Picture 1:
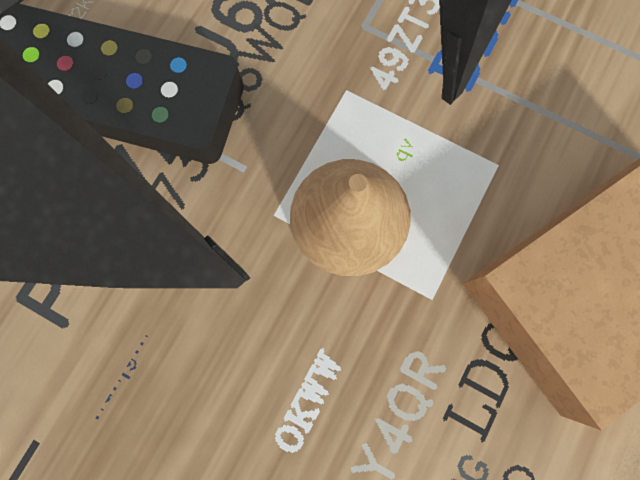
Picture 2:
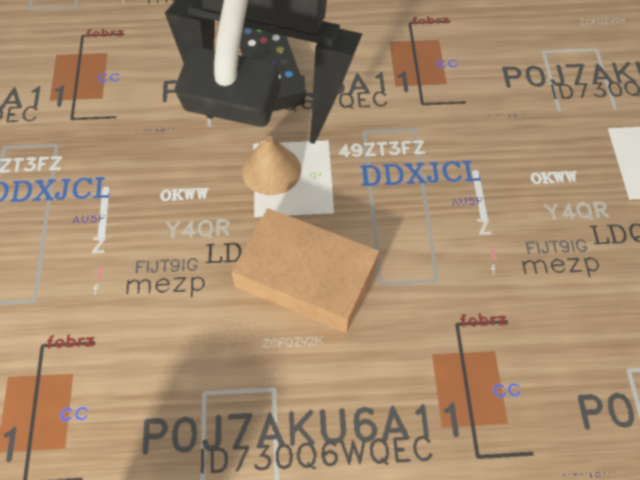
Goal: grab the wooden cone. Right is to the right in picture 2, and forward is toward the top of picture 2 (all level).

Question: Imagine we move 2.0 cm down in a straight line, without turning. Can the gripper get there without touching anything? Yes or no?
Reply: Yes
